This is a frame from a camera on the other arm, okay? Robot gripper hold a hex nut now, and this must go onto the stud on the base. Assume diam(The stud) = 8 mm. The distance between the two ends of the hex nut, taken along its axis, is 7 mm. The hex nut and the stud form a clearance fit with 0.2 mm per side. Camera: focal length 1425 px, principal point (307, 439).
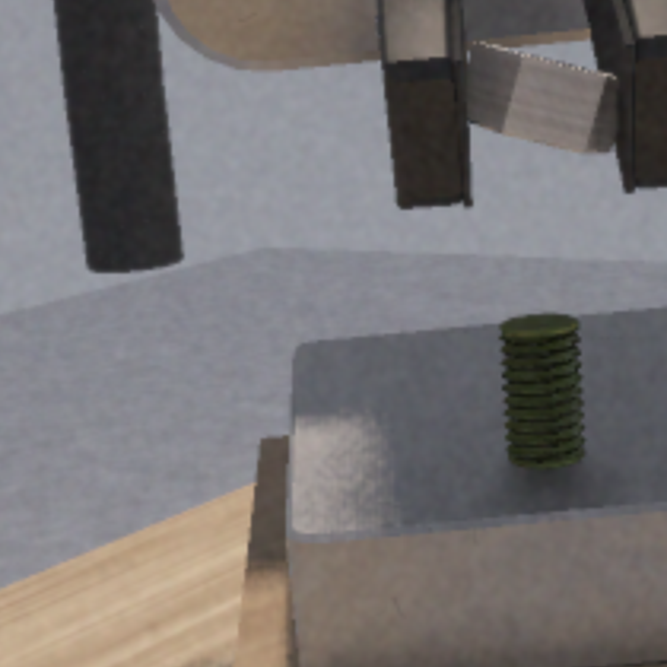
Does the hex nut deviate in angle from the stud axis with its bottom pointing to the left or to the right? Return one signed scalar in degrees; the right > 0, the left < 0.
-19
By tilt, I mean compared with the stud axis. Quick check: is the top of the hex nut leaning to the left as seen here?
No.
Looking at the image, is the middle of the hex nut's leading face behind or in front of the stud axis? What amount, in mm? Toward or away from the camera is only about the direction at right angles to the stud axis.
In front, 4 mm
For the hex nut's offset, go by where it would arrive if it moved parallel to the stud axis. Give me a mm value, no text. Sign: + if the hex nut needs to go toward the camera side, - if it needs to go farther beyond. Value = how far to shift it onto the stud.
-4
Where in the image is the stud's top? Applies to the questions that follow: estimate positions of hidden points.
(538, 321)
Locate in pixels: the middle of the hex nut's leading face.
(531, 136)
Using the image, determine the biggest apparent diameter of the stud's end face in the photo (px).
80 px
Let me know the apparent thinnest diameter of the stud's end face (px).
17 px
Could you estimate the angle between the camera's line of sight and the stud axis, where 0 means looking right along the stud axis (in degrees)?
78 degrees
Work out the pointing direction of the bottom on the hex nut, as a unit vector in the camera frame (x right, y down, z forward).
[-0.23, 0.92, 0.31]
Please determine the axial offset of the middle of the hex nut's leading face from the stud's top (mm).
18 mm
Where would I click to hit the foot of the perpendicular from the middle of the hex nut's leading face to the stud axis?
(528, 133)
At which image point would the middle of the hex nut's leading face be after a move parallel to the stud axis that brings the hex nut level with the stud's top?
(542, 330)
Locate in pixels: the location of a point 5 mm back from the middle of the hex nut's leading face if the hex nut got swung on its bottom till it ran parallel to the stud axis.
(528, 80)
